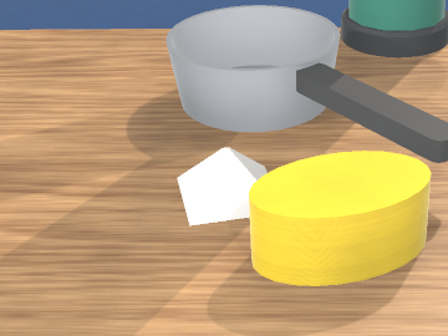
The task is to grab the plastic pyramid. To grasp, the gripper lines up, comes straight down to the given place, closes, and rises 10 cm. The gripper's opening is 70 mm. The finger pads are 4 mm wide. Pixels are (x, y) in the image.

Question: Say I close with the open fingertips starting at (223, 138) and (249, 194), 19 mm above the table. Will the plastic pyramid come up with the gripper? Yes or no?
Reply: No
